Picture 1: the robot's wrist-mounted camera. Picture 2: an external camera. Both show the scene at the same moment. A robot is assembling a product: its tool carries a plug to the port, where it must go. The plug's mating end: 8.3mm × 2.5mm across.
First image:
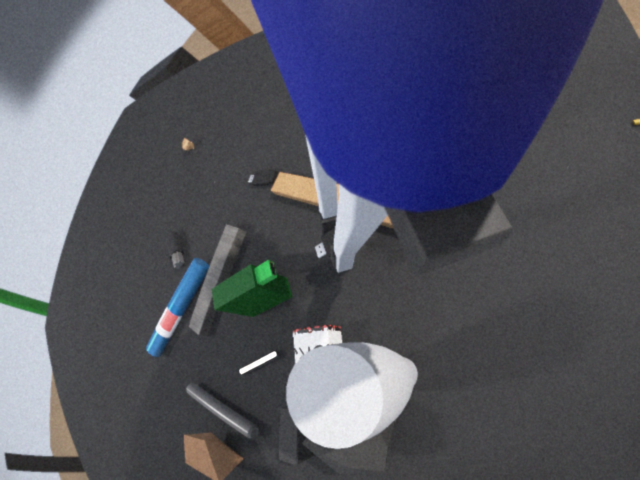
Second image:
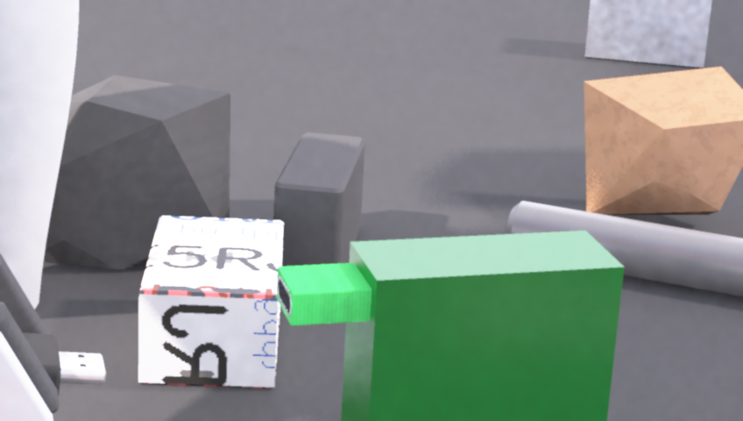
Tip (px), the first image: [317, 252]
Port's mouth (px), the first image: [272, 268]
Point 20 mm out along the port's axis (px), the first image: [297, 253]
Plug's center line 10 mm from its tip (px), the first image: [329, 244]
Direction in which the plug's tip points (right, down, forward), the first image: [-0.77, 0.48, 0.43]
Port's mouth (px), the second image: [284, 295]
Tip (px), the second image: [103, 369]
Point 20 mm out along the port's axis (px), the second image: [156, 303]
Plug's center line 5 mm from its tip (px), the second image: [70, 367]
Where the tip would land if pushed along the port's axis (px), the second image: [282, 357]
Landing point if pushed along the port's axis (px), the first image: [282, 272]

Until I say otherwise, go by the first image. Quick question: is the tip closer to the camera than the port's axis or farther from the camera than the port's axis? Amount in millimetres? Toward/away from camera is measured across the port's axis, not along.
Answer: Farther, 9.1 mm

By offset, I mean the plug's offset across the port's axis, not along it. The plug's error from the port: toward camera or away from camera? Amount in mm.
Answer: Away from camera, 9.1 mm.

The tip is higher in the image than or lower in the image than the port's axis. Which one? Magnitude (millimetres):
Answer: Lower, 5.4 mm

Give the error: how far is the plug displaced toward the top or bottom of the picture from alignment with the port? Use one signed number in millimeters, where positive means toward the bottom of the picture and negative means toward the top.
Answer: +5.4 mm

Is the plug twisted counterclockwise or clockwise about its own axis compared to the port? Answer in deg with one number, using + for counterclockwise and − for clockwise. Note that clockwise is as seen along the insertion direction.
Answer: 2.3

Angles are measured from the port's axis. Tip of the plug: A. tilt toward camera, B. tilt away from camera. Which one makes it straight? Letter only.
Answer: A

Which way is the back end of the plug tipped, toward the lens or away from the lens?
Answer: Toward the lens

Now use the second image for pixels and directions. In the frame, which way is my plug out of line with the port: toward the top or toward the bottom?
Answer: bottom

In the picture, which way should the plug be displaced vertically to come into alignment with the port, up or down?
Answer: Up

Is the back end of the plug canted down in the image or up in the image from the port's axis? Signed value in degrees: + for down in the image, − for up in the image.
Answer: -6.7

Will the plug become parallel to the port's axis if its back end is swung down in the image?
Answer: Yes

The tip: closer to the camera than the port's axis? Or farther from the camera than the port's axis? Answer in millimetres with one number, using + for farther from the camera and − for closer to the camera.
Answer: 4.3

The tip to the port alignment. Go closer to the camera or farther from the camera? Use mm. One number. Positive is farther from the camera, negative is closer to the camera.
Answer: -4.3
